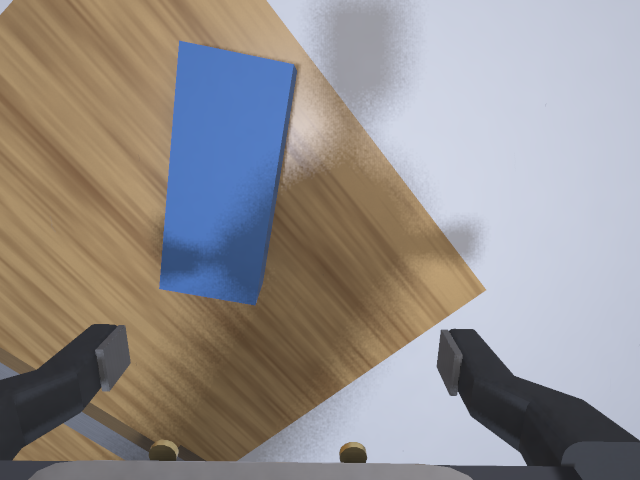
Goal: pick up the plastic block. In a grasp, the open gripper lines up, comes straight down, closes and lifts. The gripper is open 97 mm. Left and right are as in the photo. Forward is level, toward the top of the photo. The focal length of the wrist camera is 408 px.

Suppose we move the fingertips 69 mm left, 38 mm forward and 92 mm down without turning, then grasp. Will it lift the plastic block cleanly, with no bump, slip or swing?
No.

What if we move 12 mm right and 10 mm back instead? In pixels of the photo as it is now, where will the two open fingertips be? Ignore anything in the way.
[169, 370] and [471, 373]

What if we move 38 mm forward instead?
[110, 226] and [449, 230]

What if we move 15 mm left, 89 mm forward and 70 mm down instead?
[139, 62] and [374, 66]

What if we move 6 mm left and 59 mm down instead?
[174, 273] and [389, 276]

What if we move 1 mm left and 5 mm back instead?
[127, 358] and [432, 362]

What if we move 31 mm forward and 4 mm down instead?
[121, 246] and [442, 251]

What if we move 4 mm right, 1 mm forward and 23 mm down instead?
[166, 306] and [431, 309]
